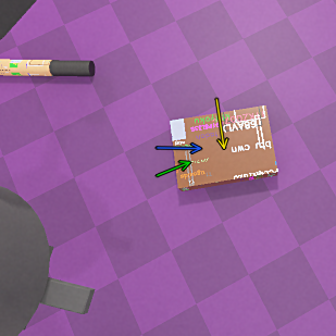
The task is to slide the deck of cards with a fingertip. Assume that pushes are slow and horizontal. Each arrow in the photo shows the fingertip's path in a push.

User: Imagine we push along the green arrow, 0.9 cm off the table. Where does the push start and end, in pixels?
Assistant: From (156, 175) to (189, 162)

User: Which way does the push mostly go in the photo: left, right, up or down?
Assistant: right

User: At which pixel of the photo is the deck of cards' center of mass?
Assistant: (224, 148)

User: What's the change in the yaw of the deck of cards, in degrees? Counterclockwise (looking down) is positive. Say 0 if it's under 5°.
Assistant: 0
